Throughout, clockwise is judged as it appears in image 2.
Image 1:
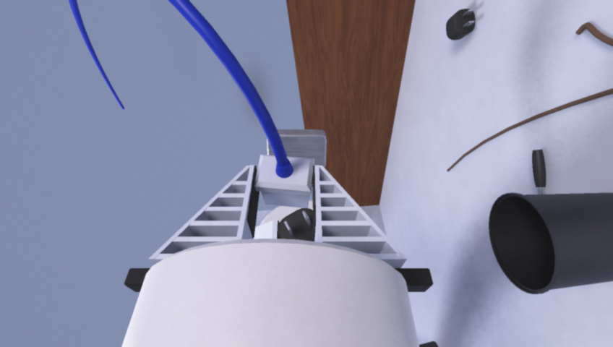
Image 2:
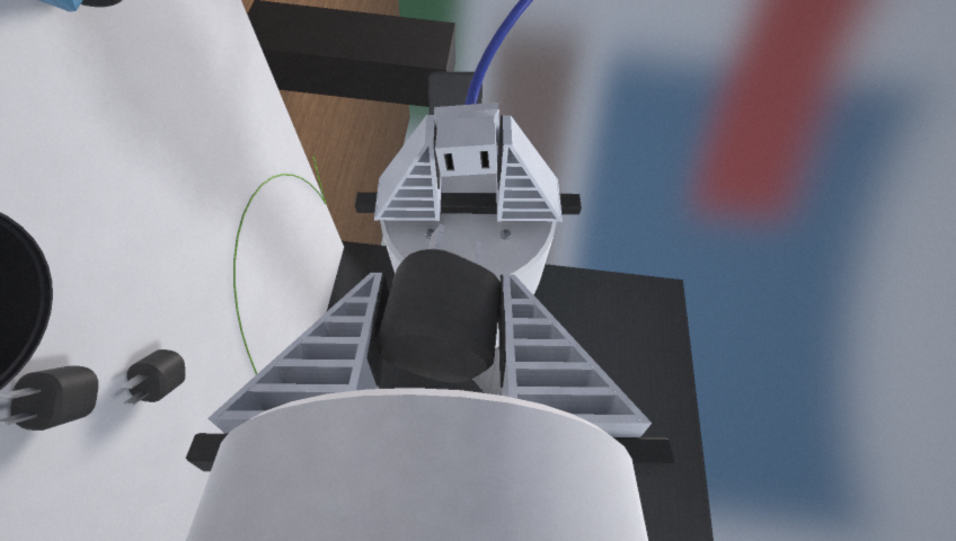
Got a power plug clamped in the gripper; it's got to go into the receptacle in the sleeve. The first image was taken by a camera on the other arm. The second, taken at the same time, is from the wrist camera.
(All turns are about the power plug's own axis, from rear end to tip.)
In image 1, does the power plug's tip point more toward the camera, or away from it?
toward
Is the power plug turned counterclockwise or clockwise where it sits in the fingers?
clockwise
